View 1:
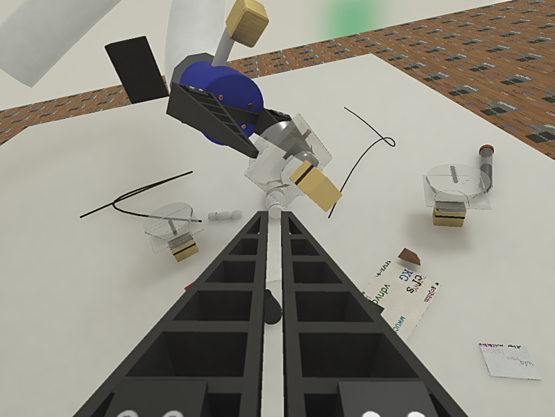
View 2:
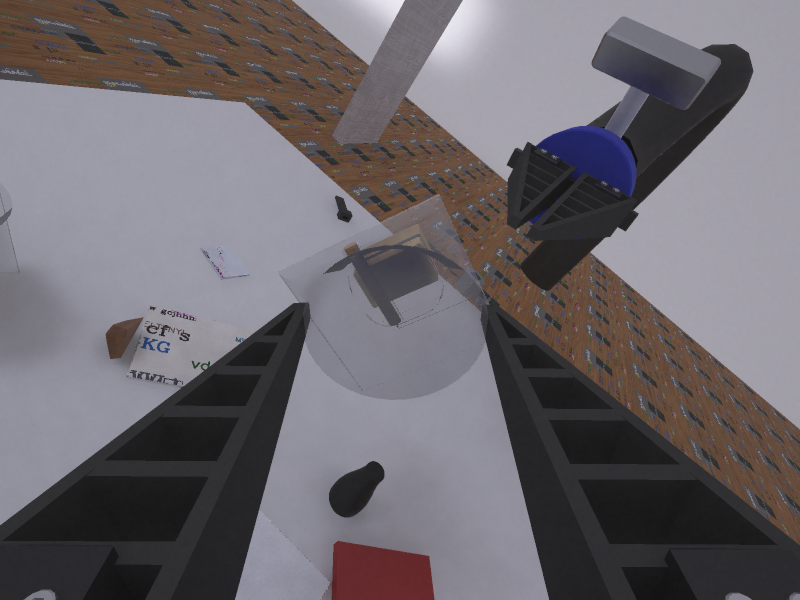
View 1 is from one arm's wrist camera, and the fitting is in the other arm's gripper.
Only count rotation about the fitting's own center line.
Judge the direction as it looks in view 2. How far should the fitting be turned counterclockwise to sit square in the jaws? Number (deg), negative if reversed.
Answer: -27
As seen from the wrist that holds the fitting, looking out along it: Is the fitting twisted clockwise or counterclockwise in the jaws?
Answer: counterclockwise
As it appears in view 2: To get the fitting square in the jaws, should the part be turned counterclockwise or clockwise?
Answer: clockwise
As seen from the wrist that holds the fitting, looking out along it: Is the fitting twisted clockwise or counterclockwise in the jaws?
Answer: counterclockwise
